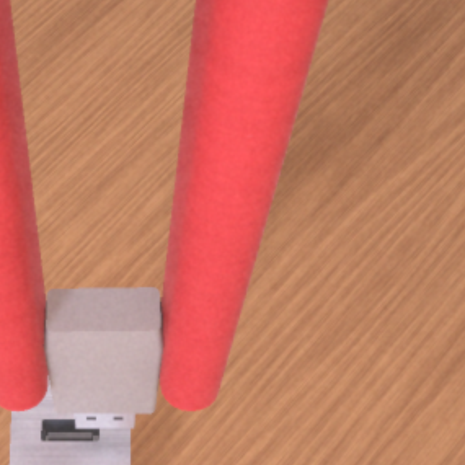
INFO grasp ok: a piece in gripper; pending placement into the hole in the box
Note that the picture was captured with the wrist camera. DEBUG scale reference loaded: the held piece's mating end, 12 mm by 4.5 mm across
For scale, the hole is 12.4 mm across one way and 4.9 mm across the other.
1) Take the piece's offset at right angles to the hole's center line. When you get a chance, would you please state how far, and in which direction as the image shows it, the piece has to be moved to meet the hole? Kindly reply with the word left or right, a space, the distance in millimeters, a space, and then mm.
left 7 mm
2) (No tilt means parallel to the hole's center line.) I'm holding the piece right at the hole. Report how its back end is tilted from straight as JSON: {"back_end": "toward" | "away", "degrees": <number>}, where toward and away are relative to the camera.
{"back_end": "away", "degrees": 4.1}
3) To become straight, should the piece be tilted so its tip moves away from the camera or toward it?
It should be tilted so its tip moves away from the camera.
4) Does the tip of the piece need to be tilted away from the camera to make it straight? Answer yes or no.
yes
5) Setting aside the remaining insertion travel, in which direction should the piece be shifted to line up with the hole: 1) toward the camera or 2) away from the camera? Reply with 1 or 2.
2
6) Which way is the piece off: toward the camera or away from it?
Toward the camera, 1 mm.
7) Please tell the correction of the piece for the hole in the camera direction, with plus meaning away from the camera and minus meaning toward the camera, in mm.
+1 mm
